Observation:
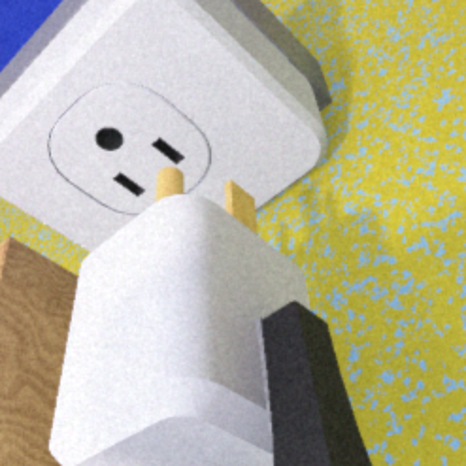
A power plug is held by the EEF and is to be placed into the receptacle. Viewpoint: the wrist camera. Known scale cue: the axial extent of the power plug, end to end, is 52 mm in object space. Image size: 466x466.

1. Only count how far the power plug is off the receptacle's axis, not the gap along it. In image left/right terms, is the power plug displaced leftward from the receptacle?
No
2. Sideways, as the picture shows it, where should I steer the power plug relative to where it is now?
Further left
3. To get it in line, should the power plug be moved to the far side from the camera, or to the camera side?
To the far side from the camera, 9 mm.
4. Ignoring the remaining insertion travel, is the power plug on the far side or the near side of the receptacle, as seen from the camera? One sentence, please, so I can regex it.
It is on the near side.
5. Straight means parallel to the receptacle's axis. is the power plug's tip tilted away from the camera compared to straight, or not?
no
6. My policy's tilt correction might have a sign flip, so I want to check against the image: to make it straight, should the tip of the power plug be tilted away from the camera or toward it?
The tip should be tilted away from the camera.
